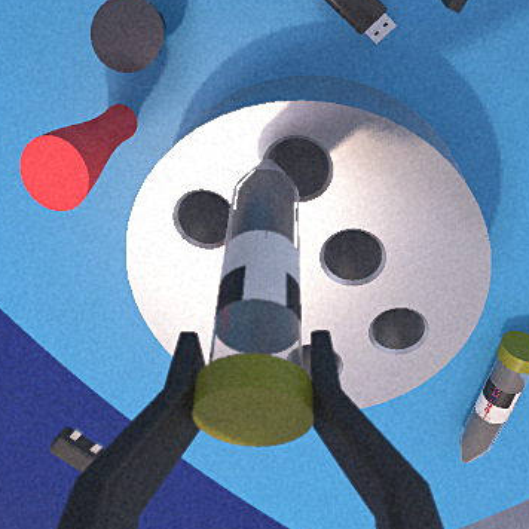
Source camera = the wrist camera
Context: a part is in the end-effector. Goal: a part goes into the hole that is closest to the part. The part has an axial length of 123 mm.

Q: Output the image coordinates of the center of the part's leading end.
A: (267, 165)
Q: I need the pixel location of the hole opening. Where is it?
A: (297, 169)
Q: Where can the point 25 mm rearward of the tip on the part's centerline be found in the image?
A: (265, 198)
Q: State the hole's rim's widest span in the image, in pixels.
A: 64
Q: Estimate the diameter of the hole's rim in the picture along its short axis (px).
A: 59
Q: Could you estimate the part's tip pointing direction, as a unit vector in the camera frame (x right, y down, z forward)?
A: [-0.03, -0.65, 0.76]
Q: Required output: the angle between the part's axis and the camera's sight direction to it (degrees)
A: 32
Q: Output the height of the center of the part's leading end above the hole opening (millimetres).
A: 1
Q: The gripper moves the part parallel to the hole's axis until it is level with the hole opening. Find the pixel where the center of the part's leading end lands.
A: (268, 164)
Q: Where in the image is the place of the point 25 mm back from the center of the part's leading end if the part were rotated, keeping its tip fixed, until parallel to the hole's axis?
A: (259, 187)
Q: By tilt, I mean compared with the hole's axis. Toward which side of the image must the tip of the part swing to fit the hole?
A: Right
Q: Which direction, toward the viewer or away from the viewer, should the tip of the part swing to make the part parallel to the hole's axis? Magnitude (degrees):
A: 9° away
